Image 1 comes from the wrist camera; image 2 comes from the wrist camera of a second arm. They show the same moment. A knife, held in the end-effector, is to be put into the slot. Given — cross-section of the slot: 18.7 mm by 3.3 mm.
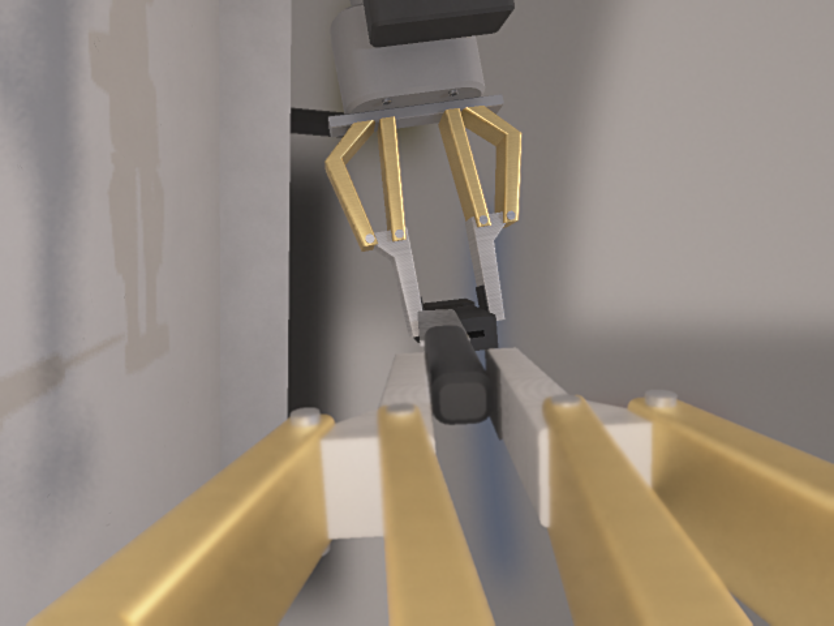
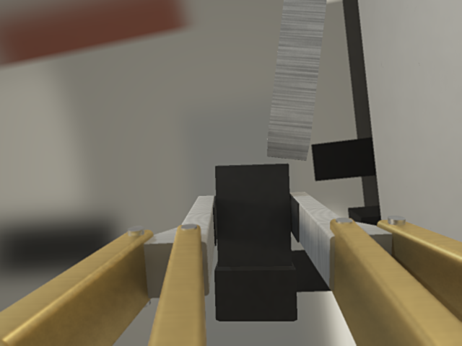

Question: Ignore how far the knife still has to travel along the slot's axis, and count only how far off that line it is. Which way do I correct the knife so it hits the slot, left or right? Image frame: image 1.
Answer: right
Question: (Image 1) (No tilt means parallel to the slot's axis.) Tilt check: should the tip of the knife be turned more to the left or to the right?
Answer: left
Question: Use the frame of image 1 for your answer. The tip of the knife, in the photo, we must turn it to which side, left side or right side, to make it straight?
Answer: left
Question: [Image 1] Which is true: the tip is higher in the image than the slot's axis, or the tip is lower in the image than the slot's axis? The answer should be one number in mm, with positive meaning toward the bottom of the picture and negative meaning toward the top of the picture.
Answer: -13
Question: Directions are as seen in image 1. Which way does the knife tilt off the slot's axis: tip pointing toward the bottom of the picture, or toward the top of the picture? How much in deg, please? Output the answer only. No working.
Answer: up, 2°
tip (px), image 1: [435, 311]
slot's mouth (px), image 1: [465, 335]
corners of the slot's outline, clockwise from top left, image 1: [446, 334], [484, 329], [484, 336], [447, 341]
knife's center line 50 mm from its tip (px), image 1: [441, 330]
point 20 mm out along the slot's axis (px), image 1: [476, 342]
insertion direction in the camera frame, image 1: [-0.16, -0.12, 0.98]
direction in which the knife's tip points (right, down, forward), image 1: [-0.01, -0.15, 0.99]
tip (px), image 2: [286, 158]
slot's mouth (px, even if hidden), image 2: [251, 164]
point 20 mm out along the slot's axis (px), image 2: [250, 121]
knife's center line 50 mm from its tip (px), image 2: [300, 38]
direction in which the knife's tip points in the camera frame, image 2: [-0.12, 0.99, 0.00]
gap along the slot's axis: 2 mm
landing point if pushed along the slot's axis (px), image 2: [286, 163]
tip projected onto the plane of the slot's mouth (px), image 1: [434, 310]
